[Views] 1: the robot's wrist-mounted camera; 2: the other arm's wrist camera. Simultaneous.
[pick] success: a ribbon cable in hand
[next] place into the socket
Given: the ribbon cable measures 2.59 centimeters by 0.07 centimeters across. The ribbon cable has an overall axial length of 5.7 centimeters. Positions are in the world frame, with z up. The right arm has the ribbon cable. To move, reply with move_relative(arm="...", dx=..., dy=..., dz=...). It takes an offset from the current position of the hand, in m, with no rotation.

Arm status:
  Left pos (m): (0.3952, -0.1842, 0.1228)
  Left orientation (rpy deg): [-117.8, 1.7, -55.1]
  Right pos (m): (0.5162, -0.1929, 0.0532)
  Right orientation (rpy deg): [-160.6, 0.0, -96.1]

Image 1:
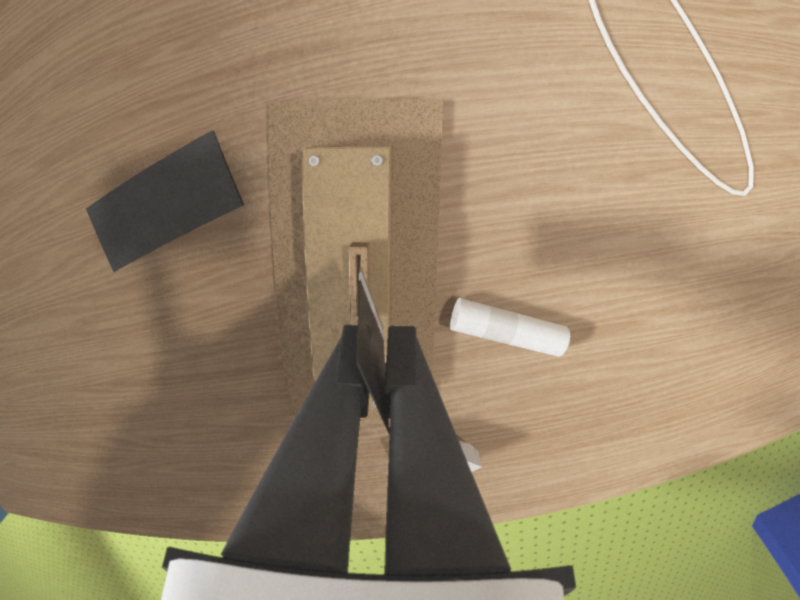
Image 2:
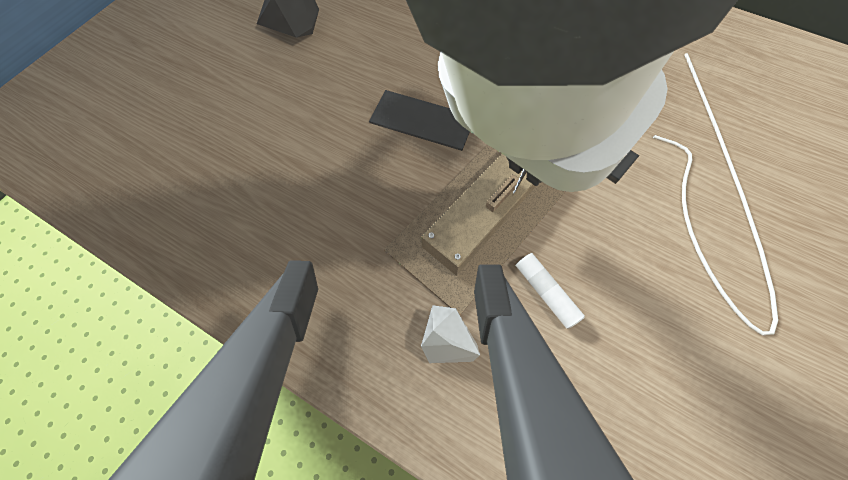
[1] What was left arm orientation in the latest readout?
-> [-117.8, 1.7, -55.1]
